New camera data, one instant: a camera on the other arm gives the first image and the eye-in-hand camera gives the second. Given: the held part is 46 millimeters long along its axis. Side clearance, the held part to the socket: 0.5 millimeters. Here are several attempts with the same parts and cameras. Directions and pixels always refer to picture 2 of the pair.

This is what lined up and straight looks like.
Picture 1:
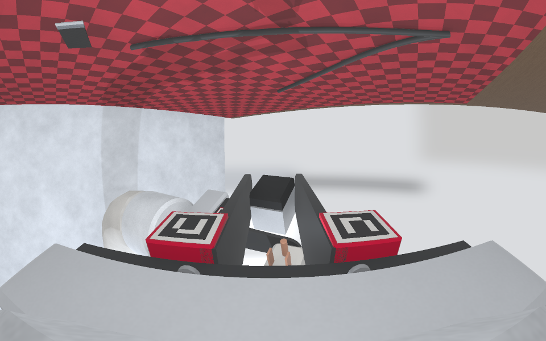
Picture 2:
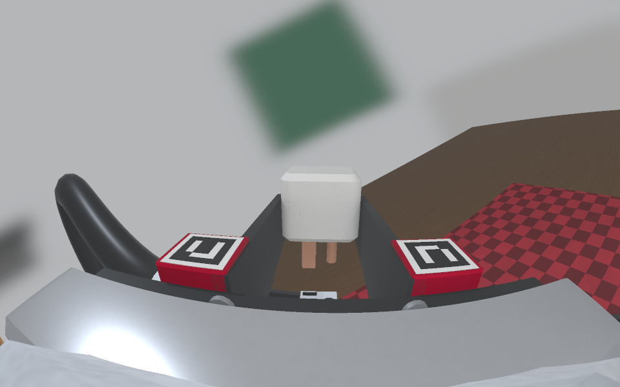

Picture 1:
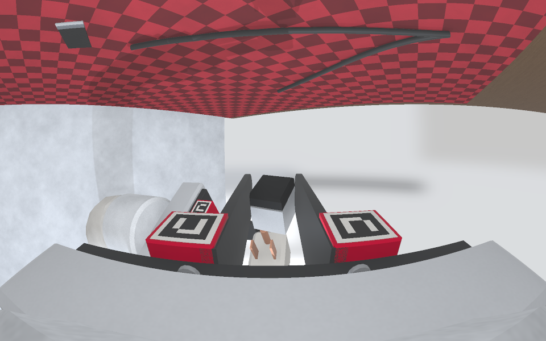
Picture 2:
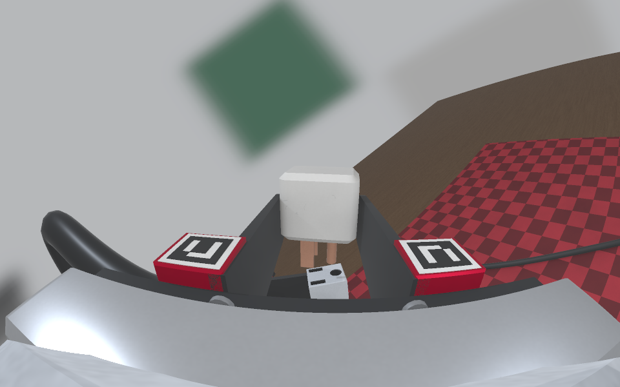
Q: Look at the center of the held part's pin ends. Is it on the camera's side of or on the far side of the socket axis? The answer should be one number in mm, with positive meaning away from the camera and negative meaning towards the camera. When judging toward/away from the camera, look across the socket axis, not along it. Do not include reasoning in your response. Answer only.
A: -10.7

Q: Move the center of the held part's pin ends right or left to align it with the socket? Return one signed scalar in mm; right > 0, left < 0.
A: 2.2

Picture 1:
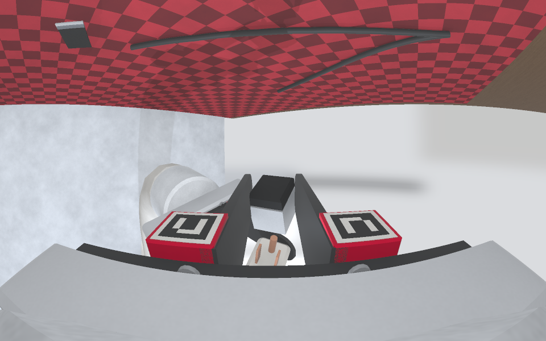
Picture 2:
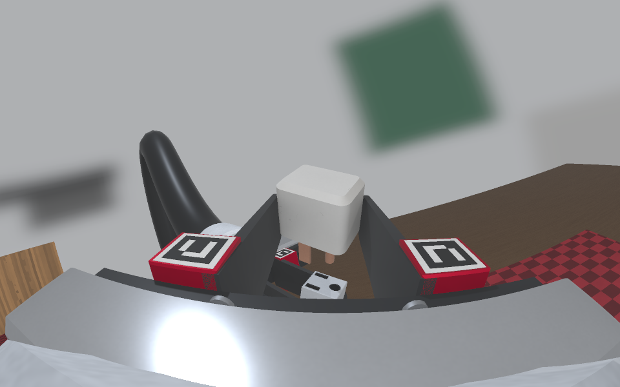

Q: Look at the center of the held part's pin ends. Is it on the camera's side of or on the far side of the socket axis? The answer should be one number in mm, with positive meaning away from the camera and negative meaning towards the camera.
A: -2.2

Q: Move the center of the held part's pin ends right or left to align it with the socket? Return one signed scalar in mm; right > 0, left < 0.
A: 5.7

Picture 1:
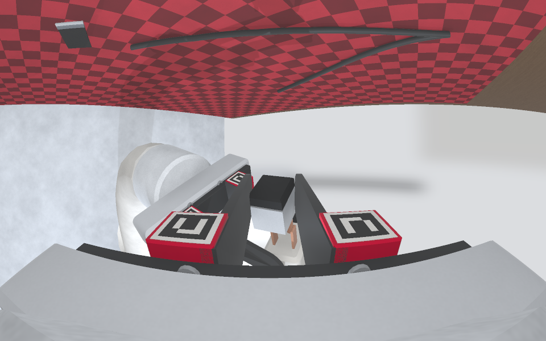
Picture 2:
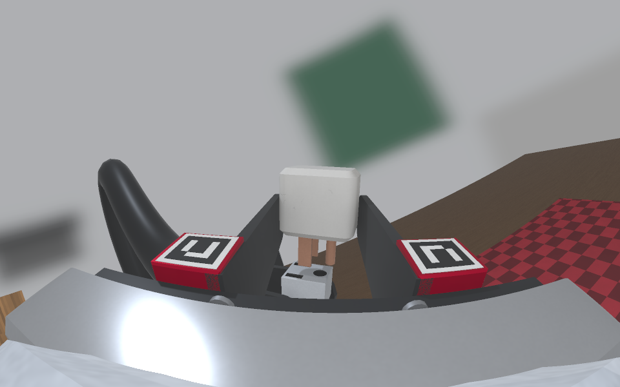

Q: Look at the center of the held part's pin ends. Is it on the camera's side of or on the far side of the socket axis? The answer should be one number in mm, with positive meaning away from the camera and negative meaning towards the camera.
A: 3.0

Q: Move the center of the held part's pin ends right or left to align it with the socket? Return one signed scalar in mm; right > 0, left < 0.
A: -4.8

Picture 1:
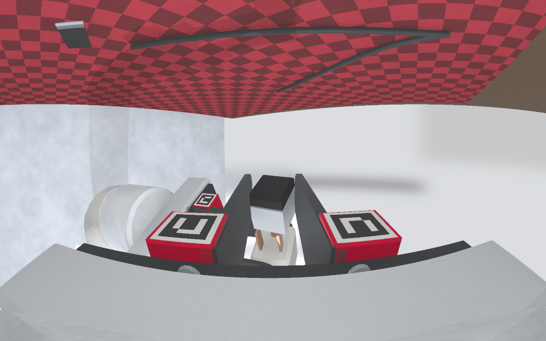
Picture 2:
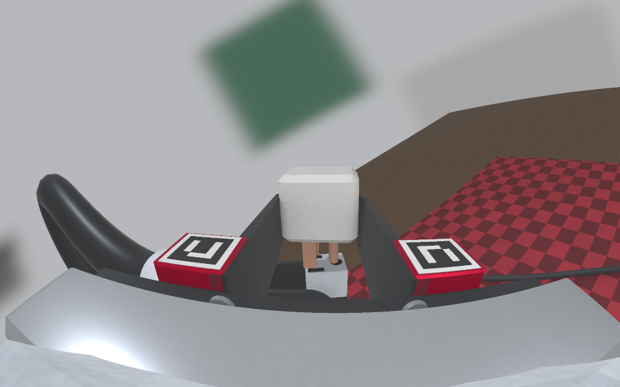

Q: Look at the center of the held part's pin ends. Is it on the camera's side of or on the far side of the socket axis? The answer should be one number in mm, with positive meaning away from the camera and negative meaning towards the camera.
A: -4.0

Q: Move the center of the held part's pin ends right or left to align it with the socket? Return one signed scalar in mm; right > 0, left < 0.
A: 1.7

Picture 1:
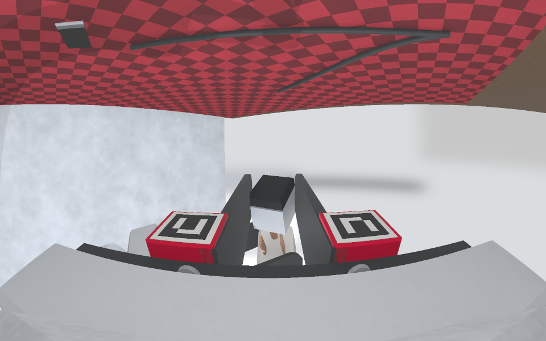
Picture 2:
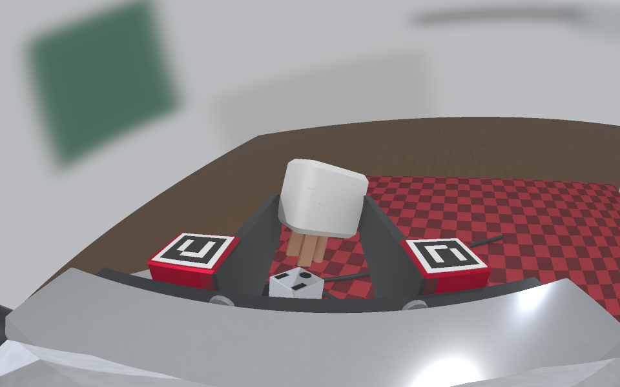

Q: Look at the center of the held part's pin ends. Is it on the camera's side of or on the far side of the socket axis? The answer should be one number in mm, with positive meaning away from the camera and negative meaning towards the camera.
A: -3.5

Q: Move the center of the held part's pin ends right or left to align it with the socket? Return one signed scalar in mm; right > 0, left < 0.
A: -3.7
